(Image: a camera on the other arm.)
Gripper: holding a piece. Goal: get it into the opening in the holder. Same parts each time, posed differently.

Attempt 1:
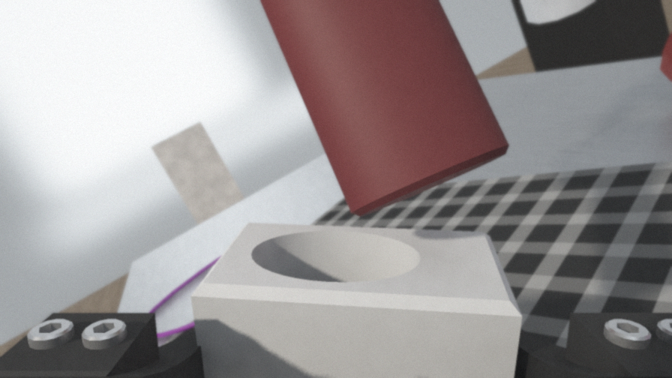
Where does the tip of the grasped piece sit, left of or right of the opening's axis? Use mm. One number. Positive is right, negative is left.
+18.9
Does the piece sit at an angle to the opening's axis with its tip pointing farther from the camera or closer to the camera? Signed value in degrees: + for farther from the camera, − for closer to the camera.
-25
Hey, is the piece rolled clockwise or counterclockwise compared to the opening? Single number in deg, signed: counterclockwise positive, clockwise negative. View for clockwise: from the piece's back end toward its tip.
+13
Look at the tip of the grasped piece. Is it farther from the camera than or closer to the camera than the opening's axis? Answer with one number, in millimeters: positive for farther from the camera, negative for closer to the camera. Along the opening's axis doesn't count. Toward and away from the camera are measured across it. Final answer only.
-0.5
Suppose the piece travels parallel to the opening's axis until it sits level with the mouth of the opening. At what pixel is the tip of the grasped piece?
(428, 258)
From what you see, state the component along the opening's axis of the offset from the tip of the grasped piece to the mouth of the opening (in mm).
15.4 mm

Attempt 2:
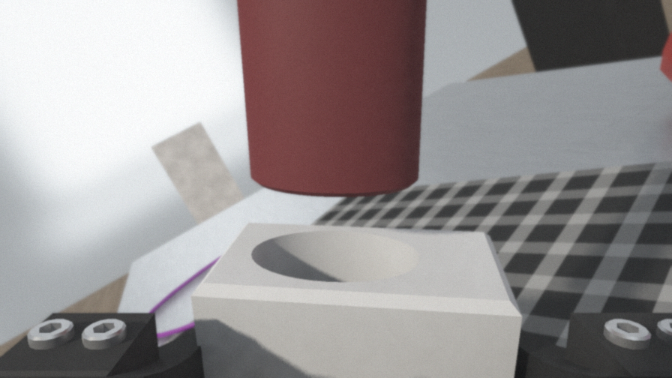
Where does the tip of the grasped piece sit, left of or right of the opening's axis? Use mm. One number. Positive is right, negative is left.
0.0
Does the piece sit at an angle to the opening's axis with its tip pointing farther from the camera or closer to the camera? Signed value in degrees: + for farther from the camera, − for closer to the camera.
0
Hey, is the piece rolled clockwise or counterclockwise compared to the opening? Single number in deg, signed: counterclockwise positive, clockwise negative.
0
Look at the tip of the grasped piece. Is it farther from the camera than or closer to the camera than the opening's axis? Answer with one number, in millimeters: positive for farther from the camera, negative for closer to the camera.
0.0
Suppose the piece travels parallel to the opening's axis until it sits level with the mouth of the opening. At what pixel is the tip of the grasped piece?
(334, 253)
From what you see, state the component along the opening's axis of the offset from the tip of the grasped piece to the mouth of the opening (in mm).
15.7 mm

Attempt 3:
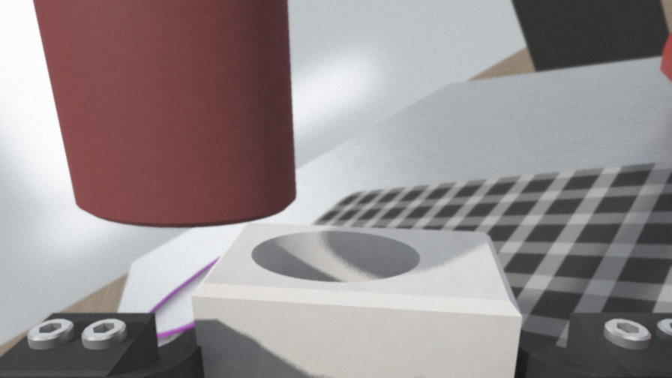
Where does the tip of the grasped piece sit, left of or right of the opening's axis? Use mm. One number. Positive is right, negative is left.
-24.4
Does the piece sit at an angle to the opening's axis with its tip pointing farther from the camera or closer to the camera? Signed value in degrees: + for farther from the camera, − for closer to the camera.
0
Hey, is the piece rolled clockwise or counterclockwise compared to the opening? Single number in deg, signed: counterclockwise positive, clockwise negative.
0
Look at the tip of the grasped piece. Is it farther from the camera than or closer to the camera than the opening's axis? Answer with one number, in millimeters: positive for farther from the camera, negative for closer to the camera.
-18.8
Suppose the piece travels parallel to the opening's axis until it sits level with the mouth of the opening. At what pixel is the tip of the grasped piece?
(202, 319)
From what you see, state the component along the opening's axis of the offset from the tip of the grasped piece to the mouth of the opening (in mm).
20.1 mm

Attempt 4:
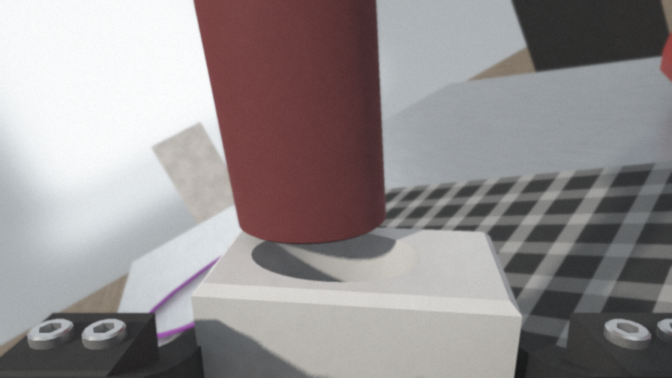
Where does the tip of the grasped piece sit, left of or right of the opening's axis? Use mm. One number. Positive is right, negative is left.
-4.6
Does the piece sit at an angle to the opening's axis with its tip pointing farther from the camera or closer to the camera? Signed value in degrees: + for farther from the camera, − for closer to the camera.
+6
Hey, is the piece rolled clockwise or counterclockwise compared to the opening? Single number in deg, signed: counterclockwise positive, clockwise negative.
+1
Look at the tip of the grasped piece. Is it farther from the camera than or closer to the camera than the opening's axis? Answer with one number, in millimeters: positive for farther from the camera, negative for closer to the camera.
+8.5
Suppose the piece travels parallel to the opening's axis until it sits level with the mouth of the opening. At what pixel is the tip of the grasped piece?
(312, 236)
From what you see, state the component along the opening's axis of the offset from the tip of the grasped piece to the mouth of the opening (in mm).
3.4 mm
